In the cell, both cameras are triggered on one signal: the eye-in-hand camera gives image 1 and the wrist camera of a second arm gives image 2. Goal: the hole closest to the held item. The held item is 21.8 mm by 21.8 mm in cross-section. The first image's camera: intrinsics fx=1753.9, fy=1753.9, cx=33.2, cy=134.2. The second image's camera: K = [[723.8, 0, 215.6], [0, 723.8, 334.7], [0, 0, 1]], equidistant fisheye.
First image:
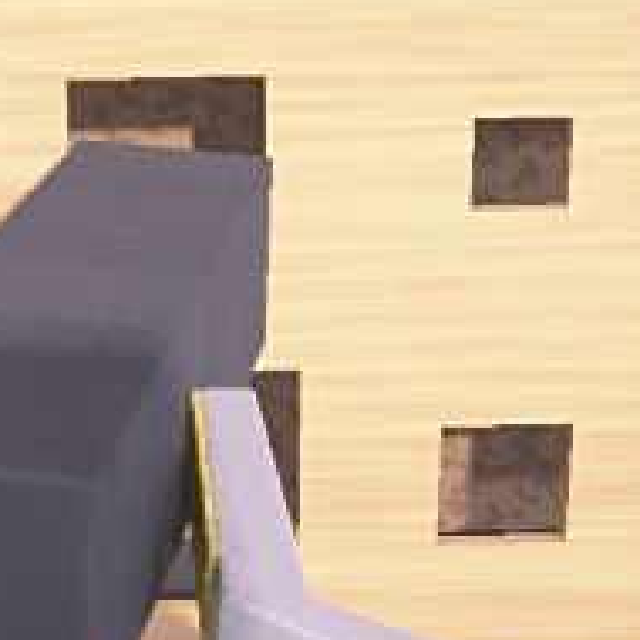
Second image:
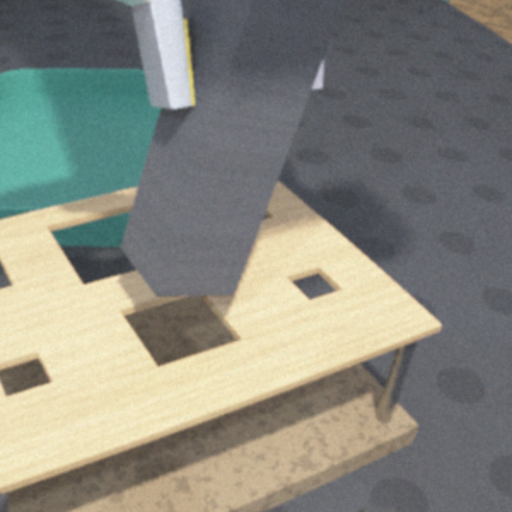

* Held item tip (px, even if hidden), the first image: (173,239)
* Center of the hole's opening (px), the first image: (166,173)
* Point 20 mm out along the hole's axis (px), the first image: (180,228)
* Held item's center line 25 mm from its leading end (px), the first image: (119,325)
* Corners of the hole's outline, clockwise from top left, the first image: (66,79), (266,74), (264,263), (70,268)
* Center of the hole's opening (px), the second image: (179,324)
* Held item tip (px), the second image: (176,273)
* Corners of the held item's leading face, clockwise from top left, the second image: (123,250), (193,252), (230,295), (156,296)
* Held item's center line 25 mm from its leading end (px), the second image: (206,182)
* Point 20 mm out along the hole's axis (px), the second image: (182,260)
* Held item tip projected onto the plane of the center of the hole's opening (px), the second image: (174,316)
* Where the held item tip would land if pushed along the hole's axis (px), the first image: (164,199)
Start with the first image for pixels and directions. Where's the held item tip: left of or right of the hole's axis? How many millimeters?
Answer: 1.0 mm left
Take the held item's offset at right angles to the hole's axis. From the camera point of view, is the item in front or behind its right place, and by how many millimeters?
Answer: Behind, 3.2 mm
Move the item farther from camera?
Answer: No
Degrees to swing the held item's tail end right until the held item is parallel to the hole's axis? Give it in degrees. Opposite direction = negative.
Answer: 16
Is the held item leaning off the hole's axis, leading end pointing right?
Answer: Yes
